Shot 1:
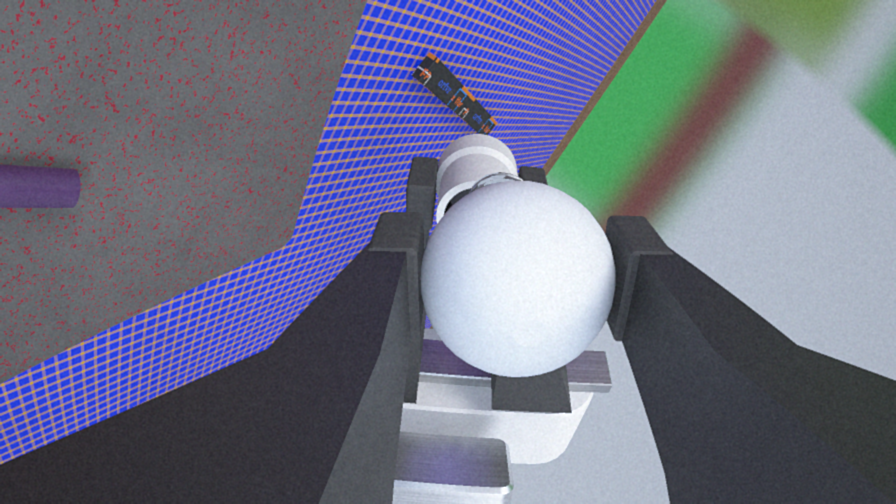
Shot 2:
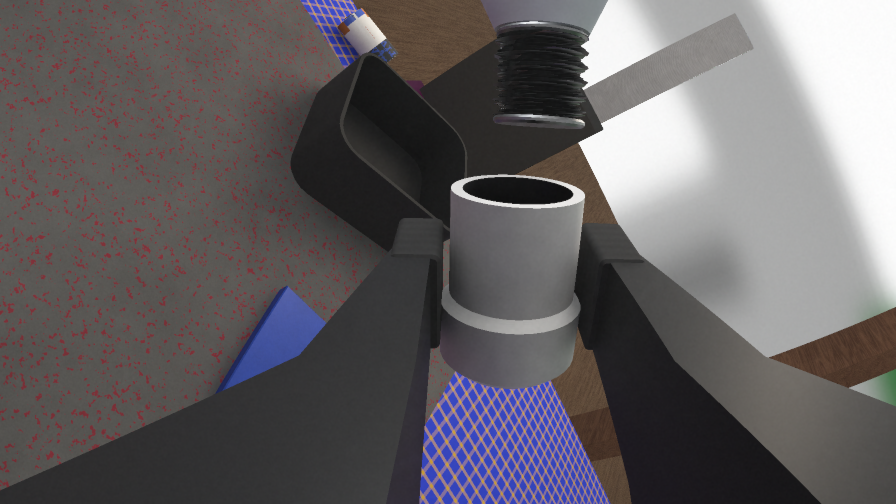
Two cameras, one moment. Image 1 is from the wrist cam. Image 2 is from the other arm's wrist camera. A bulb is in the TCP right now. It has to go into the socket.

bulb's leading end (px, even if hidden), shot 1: [500, 204]
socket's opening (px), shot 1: [477, 218]
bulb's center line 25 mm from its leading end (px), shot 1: [510, 248]
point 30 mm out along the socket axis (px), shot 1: [478, 288]
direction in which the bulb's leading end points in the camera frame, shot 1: [0.02, -0.44, 0.90]
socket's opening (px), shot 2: [518, 189]
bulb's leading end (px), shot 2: [538, 125]
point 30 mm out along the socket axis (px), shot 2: [525, 1]
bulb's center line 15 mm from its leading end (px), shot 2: [541, 43]
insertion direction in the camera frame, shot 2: [-0.01, 0.93, 0.38]
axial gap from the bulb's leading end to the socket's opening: 9.5 mm
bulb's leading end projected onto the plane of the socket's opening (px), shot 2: [535, 177]
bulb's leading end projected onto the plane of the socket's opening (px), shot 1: [498, 187]

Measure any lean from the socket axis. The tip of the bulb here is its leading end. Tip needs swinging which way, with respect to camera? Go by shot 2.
Away from the camera.

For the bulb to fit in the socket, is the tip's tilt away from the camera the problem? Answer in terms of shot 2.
No

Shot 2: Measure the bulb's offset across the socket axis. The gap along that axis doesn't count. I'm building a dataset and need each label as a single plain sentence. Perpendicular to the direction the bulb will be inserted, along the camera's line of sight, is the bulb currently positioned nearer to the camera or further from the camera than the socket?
It is positioned further from the camera.

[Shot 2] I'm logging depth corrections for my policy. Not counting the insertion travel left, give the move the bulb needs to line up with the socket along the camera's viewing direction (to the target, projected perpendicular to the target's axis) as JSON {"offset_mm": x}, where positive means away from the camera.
{"offset_mm": -10.1}

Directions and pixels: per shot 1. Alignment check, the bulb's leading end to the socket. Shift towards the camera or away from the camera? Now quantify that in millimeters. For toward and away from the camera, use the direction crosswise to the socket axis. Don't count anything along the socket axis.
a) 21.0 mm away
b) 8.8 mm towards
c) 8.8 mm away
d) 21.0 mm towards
c

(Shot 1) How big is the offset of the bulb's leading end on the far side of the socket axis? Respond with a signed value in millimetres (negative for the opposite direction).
-8.8

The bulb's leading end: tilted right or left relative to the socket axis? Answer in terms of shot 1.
left

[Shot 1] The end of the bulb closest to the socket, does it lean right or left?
It leans left.

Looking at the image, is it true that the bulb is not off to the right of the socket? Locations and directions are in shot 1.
No

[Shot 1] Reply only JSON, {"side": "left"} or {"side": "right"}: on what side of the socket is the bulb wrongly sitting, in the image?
{"side": "right"}
